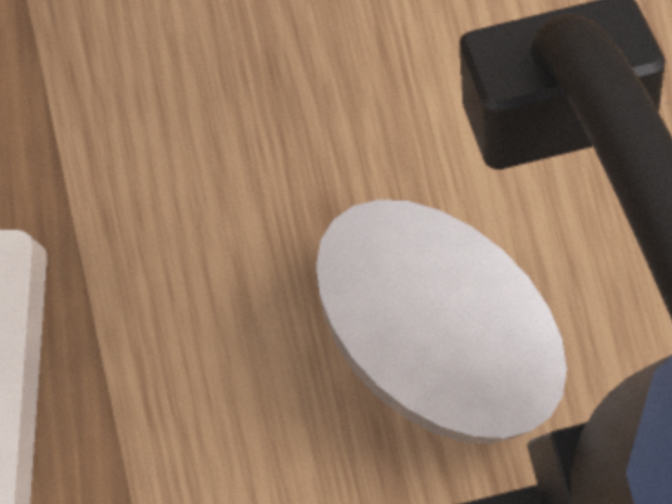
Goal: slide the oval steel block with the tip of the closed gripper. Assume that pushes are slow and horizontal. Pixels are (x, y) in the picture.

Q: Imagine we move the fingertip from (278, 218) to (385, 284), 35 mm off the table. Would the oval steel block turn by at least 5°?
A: No
